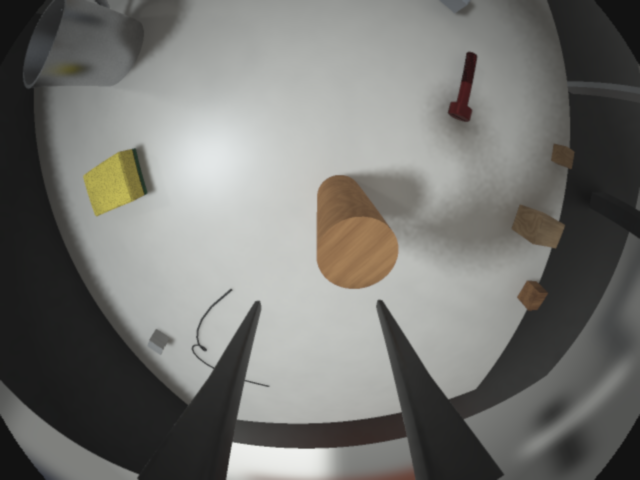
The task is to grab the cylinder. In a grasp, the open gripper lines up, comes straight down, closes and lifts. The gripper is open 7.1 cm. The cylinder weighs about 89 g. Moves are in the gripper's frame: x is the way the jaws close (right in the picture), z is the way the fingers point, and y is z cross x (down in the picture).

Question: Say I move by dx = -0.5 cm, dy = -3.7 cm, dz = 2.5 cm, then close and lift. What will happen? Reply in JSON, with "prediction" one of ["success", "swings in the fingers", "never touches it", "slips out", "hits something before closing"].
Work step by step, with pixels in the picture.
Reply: Open fingertips: (253, 232) and (367, 231)
Their height above the table: 7.8 cm
Way in: a finger hits the cylinder at (383, 251).
Answer: {"prediction": "hits something before closing"}

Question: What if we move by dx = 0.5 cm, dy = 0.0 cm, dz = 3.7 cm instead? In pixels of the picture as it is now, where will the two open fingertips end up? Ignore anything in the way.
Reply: (277, 270) and (372, 269)

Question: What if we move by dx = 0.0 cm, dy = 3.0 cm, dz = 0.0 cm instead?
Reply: (268, 335) and (370, 334)

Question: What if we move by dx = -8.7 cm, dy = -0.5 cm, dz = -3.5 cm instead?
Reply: (124, 322) and (217, 341)

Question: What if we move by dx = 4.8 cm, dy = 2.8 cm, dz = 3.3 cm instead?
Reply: (334, 302) and (417, 297)
